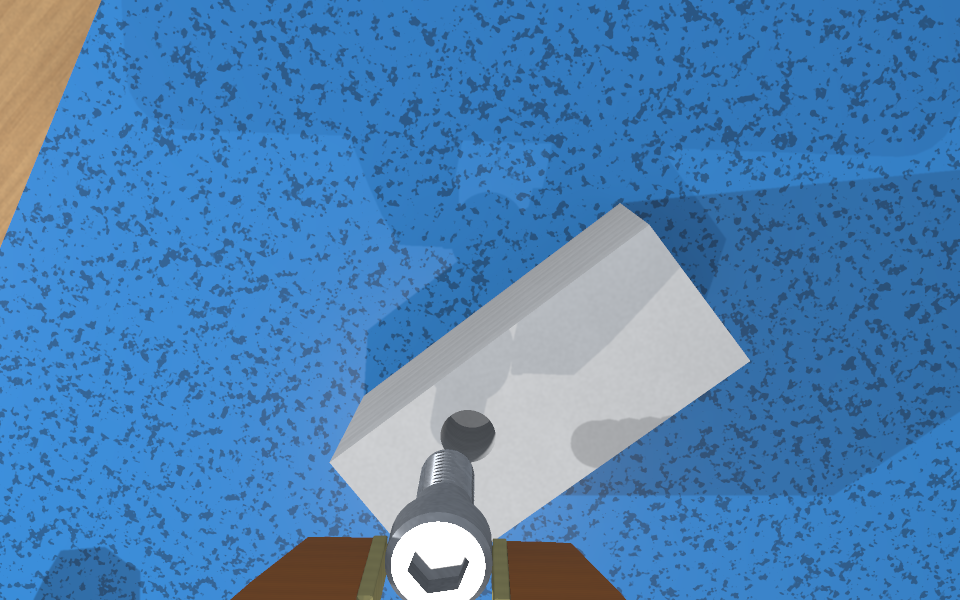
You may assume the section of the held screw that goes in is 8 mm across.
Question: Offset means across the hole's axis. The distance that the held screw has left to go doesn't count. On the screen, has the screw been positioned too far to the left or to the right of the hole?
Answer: It has been positioned too far to the left.
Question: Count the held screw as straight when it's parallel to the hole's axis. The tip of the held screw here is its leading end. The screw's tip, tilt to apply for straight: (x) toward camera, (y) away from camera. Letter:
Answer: x
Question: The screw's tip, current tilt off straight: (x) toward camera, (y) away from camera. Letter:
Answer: y
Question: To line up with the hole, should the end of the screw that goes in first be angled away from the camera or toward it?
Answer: toward
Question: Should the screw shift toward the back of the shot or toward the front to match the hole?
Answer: Toward the front
